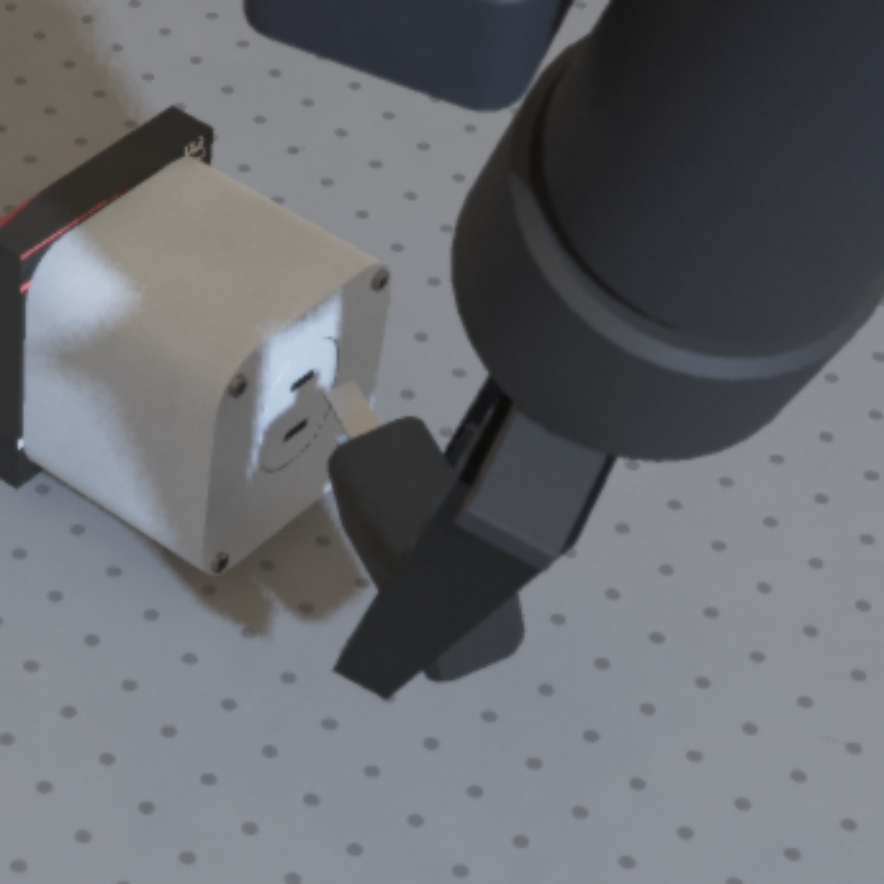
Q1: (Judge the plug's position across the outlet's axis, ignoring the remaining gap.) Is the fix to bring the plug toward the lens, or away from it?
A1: Away from the lens, 4.6 mm.

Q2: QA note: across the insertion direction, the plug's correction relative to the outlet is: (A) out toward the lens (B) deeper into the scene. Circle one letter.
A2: B

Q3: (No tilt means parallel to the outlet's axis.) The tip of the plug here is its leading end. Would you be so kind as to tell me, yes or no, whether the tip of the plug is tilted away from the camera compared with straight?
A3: Yes

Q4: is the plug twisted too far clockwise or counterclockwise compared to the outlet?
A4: counterclockwise

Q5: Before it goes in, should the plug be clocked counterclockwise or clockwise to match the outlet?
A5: clockwise

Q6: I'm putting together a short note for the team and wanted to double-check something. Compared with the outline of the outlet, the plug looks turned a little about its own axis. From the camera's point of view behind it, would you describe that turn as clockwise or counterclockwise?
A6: Counterclockwise

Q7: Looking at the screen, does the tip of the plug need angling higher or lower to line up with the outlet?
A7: Lower

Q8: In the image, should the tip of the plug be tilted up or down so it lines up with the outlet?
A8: down

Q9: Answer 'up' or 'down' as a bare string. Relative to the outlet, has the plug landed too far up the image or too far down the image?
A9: up

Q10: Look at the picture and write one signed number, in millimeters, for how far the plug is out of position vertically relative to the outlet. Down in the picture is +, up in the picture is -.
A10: -3.7 mm
